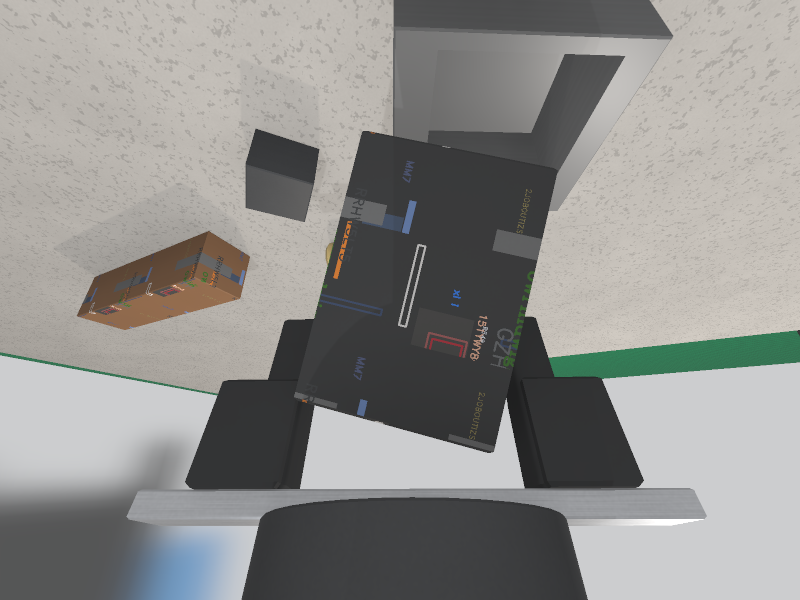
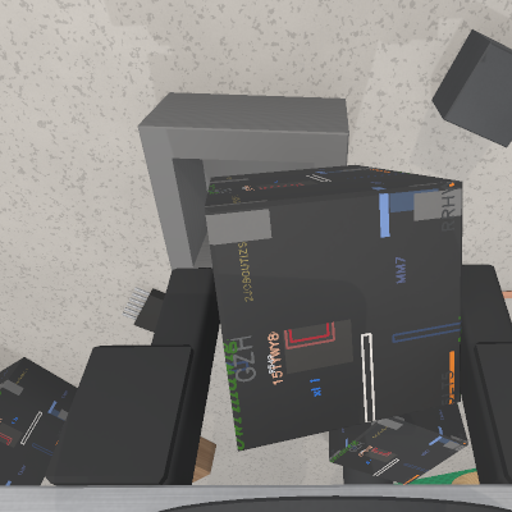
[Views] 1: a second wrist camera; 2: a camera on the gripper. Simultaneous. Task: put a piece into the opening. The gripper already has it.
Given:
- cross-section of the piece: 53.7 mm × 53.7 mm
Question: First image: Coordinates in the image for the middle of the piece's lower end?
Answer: [450, 186]

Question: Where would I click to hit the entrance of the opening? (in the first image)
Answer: [503, 136]

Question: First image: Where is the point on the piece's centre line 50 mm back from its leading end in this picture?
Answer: [417, 325]

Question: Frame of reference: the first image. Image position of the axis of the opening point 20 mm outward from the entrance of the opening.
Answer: [511, 176]

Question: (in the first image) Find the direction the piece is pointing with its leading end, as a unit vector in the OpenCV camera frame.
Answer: [0.24, -0.97, 0.05]

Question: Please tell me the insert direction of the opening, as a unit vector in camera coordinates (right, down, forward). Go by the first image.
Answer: [0.00, -0.90, 0.44]

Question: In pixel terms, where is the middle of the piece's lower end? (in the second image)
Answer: [291, 241]

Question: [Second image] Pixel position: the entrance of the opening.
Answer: [248, 219]

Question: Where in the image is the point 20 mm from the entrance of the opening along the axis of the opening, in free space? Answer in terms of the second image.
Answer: [240, 247]

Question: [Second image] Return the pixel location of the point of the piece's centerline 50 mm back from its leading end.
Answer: [322, 281]

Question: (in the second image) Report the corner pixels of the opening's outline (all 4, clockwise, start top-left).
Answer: [171, 158], [314, 162], [311, 270], [193, 267]

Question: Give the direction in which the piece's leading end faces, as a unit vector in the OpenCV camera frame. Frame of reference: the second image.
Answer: [-0.23, -0.22, 0.95]

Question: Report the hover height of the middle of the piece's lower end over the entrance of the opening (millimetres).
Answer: 20.7 mm

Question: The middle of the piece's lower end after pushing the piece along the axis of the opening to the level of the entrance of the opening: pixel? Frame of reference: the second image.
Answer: [295, 212]

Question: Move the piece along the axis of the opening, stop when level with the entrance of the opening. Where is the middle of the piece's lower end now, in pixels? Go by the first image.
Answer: [447, 145]

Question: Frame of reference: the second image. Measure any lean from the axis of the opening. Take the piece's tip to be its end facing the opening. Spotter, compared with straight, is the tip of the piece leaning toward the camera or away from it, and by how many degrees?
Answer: Away from the camera, 26°

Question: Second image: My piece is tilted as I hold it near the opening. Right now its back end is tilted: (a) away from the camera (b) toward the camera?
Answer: b

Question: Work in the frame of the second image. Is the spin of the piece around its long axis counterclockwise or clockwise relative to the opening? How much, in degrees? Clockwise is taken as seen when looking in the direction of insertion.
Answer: Counterclockwise, 3°

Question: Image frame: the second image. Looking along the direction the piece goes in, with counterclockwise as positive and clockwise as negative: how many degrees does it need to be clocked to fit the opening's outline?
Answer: -3°

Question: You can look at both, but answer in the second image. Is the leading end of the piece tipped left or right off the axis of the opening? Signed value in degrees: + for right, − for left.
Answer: -8

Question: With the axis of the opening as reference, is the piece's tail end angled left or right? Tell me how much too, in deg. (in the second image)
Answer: Right, 8°

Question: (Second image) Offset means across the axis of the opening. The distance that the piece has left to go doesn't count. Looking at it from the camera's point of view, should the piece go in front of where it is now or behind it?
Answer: behind

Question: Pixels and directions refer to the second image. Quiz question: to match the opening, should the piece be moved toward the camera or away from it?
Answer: Away from it
